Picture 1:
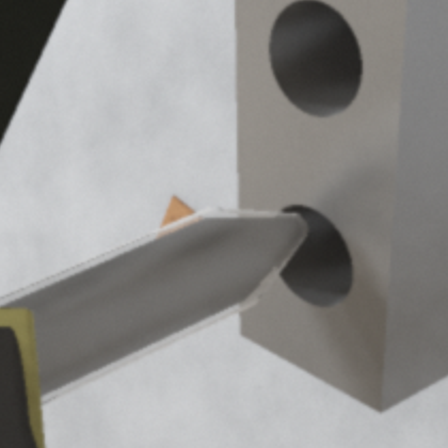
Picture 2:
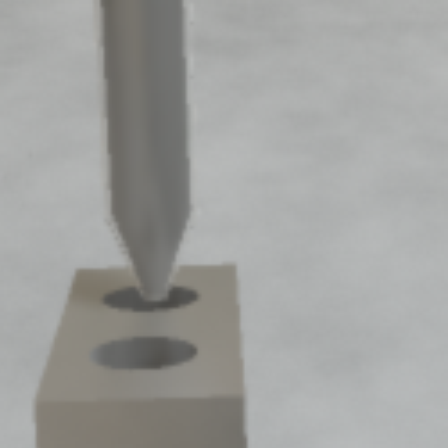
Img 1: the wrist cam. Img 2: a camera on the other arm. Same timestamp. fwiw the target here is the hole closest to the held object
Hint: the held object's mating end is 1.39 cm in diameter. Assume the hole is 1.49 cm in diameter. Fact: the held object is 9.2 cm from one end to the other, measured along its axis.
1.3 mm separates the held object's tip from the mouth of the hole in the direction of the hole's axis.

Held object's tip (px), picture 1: (298, 225)
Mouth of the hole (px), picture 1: (309, 256)
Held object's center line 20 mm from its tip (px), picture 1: (181, 278)
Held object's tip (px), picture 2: (154, 298)
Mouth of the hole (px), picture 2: (150, 297)
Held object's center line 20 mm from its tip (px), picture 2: (149, 167)
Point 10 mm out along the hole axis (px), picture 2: (148, 234)
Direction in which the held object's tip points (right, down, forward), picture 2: [0.03, 0.97, 0.26]
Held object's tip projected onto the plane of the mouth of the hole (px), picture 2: (155, 306)
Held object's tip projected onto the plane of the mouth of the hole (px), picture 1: (305, 222)
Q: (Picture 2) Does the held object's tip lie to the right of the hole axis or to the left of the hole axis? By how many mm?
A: 0.6 mm right
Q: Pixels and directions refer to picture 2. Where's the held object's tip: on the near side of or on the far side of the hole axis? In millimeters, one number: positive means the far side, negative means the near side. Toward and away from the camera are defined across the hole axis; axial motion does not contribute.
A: -4.9
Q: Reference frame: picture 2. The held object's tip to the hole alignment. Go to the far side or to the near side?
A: Far side
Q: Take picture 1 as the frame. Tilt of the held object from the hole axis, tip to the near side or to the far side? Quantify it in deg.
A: 0 deg
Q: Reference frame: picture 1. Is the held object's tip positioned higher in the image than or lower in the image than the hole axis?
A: Higher
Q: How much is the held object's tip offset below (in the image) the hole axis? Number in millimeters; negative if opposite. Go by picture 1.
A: -4.3
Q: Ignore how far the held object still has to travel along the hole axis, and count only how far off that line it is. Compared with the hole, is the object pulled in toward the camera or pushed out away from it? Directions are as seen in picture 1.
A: Pulled in
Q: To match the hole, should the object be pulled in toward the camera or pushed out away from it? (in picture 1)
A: Pushed out
